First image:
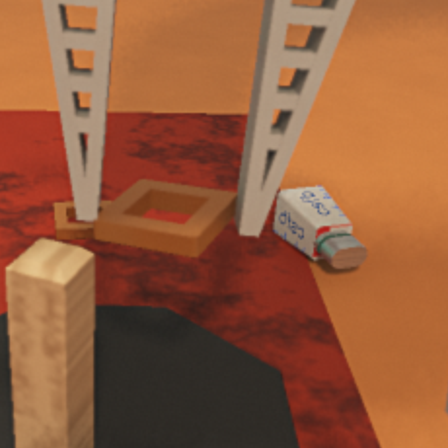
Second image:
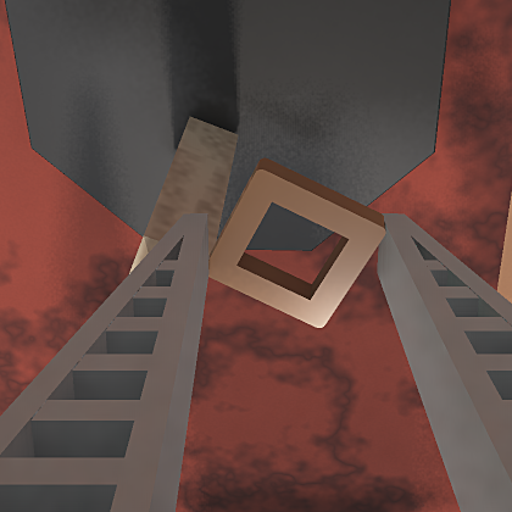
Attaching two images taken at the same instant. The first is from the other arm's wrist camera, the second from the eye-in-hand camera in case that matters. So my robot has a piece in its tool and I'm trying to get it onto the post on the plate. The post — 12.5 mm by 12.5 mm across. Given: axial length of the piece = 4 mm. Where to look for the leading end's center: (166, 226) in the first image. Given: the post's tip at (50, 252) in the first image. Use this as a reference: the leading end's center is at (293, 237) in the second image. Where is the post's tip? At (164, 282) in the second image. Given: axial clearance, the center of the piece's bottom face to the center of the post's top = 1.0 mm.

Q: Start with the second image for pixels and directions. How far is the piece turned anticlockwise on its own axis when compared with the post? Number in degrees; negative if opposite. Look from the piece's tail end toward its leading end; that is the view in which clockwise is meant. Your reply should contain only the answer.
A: -3.5
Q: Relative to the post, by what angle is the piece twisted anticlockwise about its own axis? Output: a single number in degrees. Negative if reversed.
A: -3.5
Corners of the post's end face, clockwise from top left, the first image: (19, 257), (41, 238), (80, 247), (59, 267)
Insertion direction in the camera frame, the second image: [0.06, -0.43, 0.90]
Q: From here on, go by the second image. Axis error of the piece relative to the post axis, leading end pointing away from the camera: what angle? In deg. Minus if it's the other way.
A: +1.0
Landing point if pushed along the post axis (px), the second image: (294, 234)
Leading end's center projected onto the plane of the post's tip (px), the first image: (166, 230)
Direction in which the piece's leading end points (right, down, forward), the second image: [0.13, -0.40, 0.91]
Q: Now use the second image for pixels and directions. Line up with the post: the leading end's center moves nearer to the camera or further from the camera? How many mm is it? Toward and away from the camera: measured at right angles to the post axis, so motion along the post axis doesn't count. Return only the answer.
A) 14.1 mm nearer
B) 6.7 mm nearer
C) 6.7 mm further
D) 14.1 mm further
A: D
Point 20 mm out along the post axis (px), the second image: (139, 366)
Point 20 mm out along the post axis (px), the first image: (47, 153)
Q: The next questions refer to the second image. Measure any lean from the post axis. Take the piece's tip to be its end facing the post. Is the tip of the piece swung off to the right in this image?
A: Yes.
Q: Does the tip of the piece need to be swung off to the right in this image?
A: No.
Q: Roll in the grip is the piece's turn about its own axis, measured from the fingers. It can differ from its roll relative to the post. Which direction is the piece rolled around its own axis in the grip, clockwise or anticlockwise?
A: Clockwise
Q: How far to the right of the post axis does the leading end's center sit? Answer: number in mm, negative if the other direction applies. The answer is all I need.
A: +20.1
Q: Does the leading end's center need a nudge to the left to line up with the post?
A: Yes
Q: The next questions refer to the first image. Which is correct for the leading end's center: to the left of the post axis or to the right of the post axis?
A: Right
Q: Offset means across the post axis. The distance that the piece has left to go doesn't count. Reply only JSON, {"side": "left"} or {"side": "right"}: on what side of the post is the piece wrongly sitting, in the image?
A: {"side": "right"}
